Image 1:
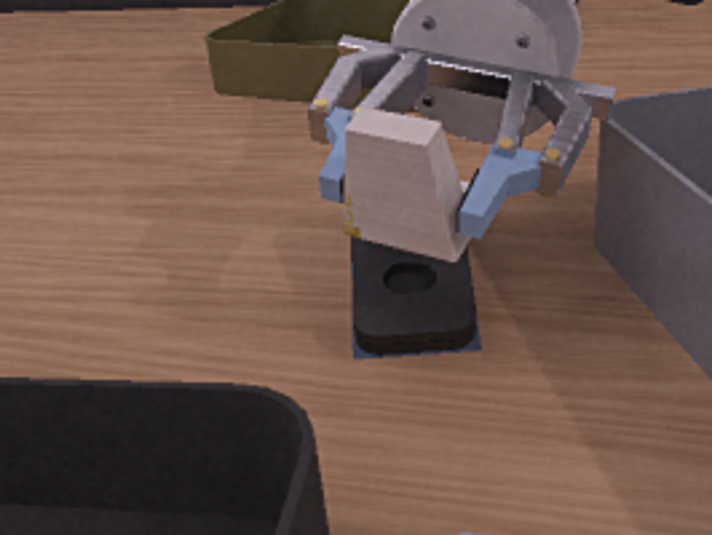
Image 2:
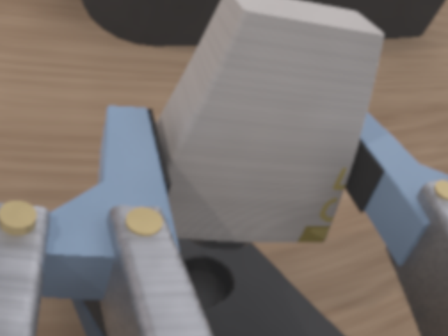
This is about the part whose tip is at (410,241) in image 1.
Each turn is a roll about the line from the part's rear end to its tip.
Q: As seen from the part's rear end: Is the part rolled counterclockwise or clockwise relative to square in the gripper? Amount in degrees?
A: Clockwise, 4°
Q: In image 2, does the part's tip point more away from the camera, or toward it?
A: Away
